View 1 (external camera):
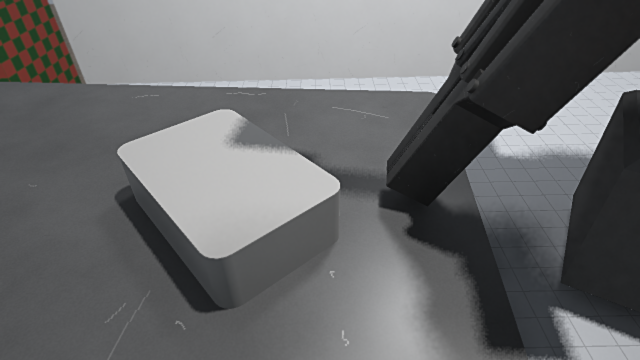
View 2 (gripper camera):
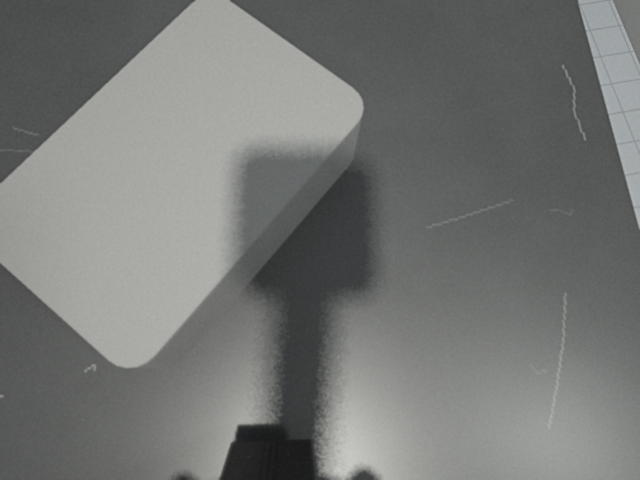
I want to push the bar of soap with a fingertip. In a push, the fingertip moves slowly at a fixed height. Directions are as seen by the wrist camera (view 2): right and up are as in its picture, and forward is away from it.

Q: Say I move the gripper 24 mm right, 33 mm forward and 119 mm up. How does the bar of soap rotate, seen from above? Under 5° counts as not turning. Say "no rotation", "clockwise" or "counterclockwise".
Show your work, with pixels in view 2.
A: The push goes from [272, 479] to [359, 51].
In view 2, it goes mostly up.
The center of mass is at [188, 181]. Projected to the push's height, it's at [193, 188].
The push's line passes right of the center of mass.
Pushing up, right of the center of mass, turns it counterclockwise.
Answer: counterclockwise
